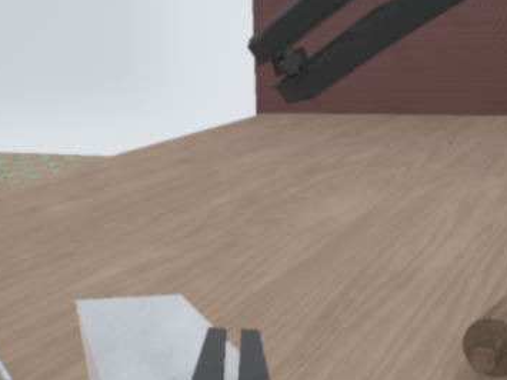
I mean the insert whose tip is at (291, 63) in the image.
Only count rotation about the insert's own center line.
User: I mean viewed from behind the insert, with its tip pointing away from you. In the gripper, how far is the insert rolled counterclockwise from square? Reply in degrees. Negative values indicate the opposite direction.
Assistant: 17
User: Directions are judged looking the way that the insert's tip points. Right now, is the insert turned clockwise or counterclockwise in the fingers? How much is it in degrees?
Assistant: 17 degrees counterclockwise
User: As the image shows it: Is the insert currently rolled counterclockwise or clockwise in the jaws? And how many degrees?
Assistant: 17 degrees clockwise
